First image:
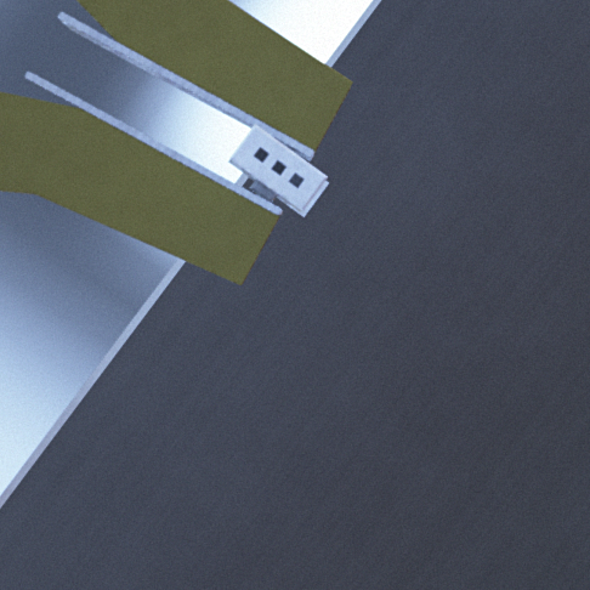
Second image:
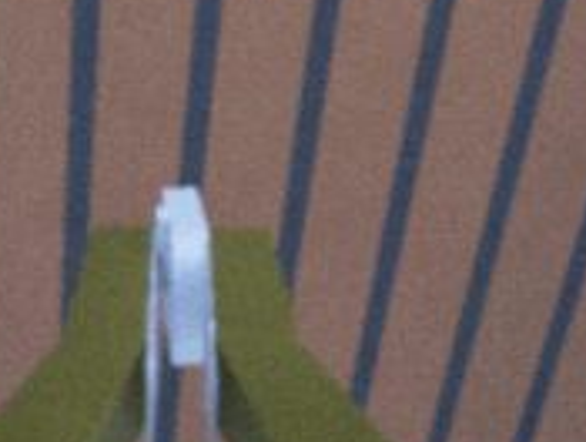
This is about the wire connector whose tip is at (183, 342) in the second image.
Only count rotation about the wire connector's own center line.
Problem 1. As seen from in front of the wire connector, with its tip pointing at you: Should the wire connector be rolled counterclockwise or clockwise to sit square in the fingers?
Counterclockwise

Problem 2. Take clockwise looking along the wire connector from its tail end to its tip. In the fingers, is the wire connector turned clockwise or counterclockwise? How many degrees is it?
Counterclockwise, 7°

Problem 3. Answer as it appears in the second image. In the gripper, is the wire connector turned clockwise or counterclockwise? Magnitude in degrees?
Counterclockwise, 7°

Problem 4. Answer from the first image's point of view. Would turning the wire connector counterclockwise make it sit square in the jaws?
Yes
